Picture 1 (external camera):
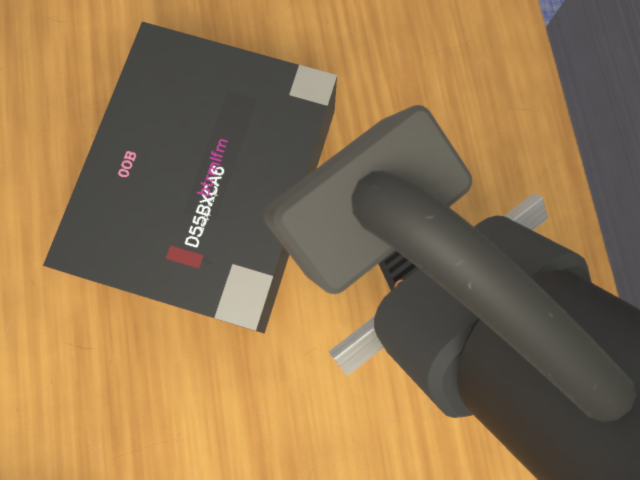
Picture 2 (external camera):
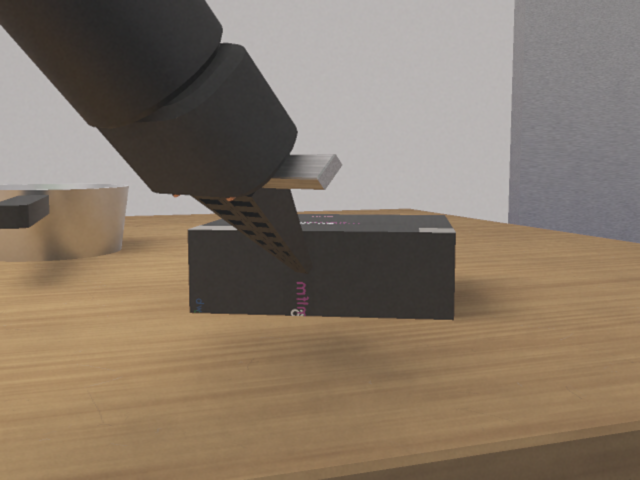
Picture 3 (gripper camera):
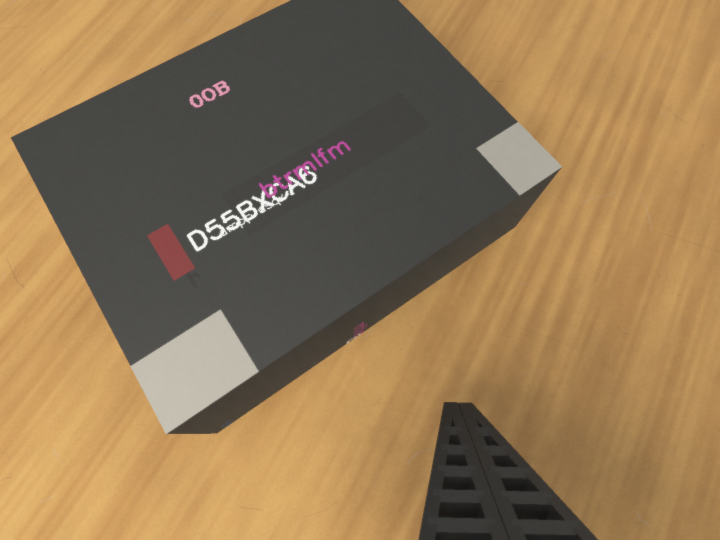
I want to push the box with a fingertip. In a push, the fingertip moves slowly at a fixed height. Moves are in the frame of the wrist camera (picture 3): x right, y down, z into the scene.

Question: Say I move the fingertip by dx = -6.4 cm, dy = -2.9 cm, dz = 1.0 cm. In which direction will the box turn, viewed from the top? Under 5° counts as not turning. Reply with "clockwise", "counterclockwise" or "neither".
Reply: clockwise
